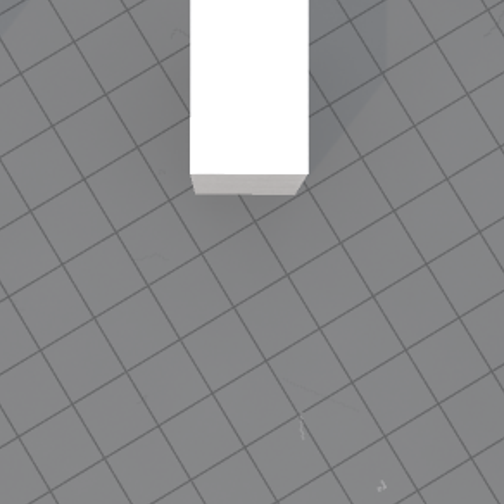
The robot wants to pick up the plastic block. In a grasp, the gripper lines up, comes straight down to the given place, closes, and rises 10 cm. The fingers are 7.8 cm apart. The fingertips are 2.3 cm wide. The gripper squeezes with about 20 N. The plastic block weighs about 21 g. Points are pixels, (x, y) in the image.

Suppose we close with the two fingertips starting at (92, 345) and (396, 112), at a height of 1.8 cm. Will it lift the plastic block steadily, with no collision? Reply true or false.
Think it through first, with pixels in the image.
Way in: clear.
The fingers overlap it by 1.2 cm from their tips.
They meet a corner or a slope.
That's too steep for friction to hold.
Answer: false
